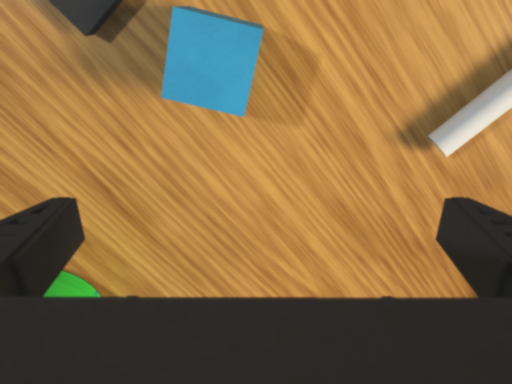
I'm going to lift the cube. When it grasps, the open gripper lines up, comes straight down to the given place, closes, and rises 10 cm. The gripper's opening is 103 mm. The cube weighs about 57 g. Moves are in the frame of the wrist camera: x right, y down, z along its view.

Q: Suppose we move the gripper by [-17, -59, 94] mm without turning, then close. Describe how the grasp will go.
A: It's held firmly, and lifts cleanly.

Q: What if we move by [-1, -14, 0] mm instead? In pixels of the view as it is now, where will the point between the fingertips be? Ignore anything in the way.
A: [256, 171]

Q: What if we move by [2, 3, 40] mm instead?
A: [264, 219]
